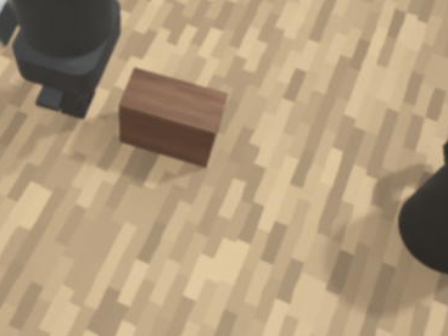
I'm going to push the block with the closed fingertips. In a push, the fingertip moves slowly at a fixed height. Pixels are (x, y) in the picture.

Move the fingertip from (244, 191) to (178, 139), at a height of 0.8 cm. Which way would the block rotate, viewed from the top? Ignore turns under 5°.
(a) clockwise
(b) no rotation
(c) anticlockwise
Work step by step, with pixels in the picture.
In the picture, it goes mostly left.
The center of mass is at (171, 119). Projected to the push's height, it's at (169, 132).
The push's line passes through the center of mass.
Pushing left, through the center of mass, slides it with almost no turn.
Answer: b
